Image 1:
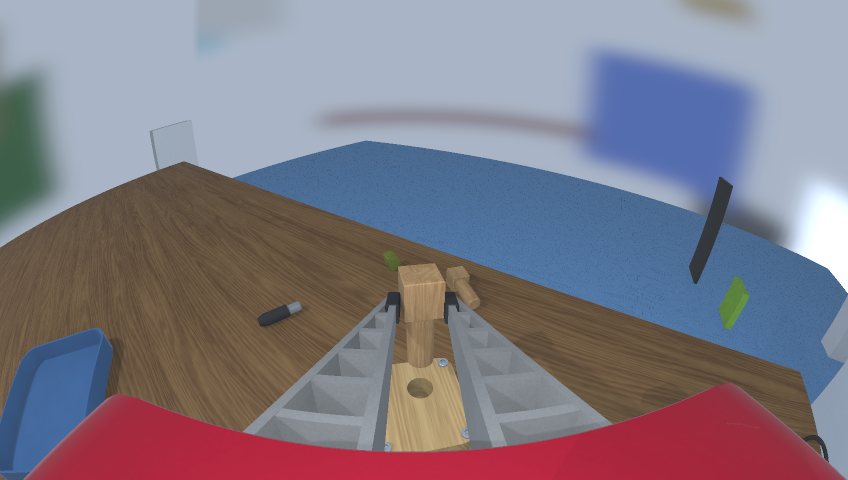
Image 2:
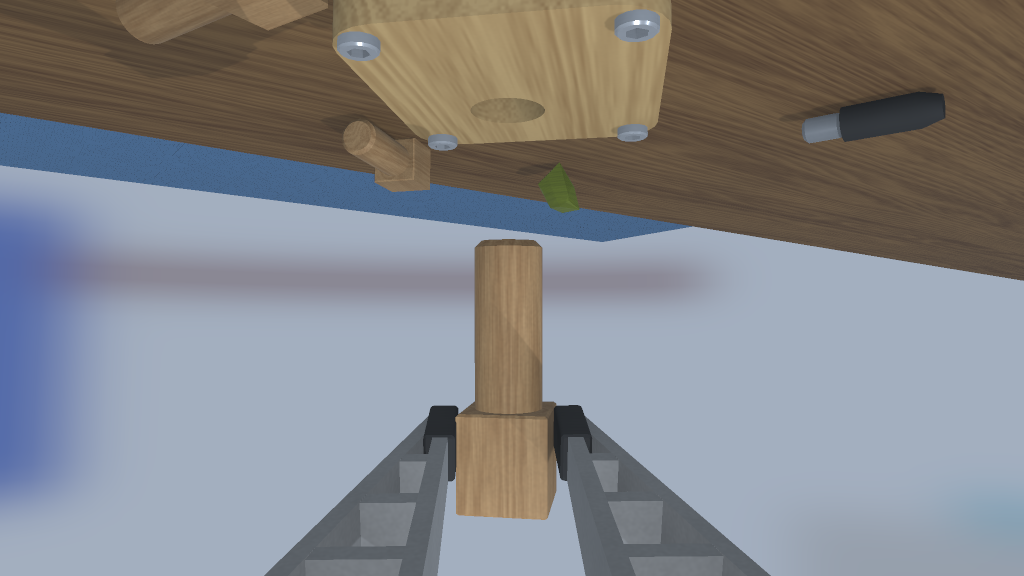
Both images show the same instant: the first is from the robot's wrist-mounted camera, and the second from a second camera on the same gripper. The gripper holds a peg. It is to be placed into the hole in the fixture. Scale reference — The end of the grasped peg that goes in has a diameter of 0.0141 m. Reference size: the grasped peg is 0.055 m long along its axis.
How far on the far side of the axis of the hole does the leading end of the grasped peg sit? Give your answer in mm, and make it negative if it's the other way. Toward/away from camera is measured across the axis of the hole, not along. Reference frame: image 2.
-0.7
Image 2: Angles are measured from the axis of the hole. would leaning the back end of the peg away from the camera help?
no
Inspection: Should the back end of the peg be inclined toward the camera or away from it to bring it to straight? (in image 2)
The back end should be inclined 5° toward the camera.
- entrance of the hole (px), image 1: (420, 387)
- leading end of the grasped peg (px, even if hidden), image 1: (420, 360)
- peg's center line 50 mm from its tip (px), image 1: (420, 282)
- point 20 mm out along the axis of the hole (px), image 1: (420, 368)
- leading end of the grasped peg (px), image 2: (508, 240)
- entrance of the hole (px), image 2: (507, 111)
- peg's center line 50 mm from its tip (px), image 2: (508, 481)
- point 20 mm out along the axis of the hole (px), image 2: (507, 204)
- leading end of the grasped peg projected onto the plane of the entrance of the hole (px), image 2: (508, 110)
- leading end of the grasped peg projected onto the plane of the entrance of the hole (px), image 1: (419, 388)
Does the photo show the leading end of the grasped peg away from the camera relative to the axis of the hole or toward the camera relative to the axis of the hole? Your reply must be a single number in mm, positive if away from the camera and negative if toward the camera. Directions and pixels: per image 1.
-0.7
